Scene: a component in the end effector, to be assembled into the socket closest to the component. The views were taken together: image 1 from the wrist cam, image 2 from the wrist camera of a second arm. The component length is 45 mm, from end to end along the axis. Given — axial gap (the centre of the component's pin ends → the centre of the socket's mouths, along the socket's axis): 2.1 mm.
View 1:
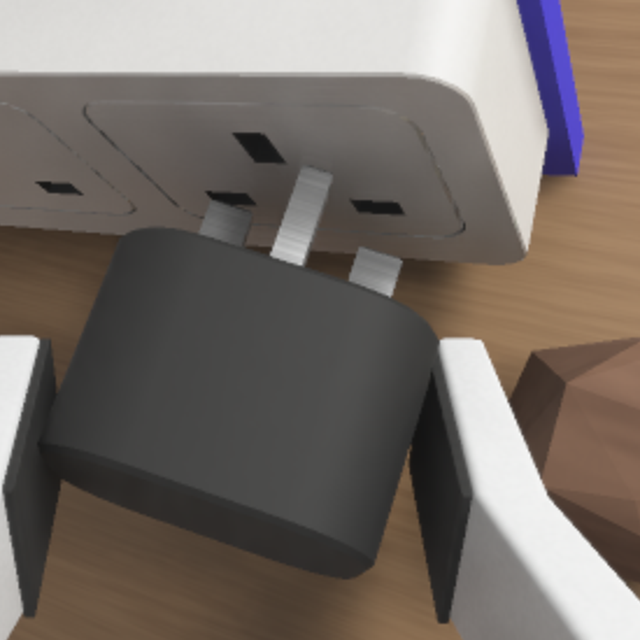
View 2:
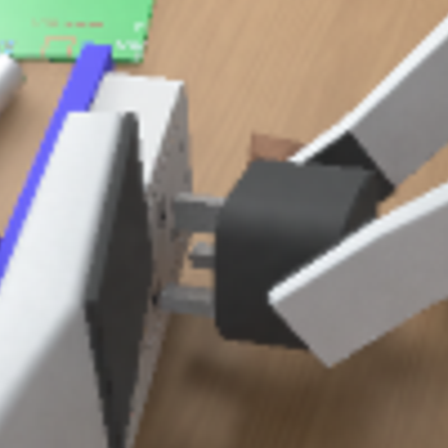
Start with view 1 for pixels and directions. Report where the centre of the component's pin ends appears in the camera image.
(311, 205)
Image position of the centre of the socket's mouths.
(279, 173)
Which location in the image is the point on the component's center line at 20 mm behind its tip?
(264, 339)
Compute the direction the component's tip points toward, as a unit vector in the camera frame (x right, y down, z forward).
[0.33, -0.91, 0.27]
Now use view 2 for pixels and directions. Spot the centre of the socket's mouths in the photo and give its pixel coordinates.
(163, 235)
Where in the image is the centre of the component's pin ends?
(176, 239)
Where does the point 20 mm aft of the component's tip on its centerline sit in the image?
(257, 249)
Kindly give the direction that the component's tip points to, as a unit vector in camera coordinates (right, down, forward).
[-0.97, -0.10, 0.22]
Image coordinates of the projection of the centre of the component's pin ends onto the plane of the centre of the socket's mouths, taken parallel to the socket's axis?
(168, 238)
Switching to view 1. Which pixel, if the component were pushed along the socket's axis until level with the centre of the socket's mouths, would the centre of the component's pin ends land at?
(314, 190)
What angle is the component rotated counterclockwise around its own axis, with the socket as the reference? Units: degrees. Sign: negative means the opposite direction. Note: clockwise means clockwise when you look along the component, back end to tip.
-22
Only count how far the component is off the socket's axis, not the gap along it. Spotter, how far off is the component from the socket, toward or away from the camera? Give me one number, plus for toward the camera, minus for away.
-3.1 mm
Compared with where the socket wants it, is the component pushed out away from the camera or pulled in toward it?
Pushed out
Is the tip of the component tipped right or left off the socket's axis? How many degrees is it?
Right, 6 degrees
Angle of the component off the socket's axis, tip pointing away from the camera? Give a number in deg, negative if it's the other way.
4
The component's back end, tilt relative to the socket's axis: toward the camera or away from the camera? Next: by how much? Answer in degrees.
Toward, 4 degrees
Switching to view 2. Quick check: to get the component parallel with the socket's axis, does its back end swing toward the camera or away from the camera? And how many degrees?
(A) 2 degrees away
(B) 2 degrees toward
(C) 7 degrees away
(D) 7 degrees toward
C
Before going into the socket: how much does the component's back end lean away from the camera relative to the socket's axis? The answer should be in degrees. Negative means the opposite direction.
-7
